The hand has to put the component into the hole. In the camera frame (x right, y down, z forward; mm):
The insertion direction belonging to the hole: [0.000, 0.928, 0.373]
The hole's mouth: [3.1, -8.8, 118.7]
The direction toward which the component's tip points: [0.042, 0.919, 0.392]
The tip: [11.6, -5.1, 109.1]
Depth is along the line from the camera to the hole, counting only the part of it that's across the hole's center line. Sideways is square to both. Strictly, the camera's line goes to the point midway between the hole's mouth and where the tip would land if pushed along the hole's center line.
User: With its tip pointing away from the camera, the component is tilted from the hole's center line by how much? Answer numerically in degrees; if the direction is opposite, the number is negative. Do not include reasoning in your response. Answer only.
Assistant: 1.4
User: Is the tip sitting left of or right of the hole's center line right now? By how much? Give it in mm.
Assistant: 9.2 mm right
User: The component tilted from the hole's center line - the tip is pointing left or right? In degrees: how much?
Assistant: 2.3 deg right
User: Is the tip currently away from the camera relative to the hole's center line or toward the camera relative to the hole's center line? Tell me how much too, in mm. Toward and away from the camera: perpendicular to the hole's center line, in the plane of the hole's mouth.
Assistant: 9.7 mm toward
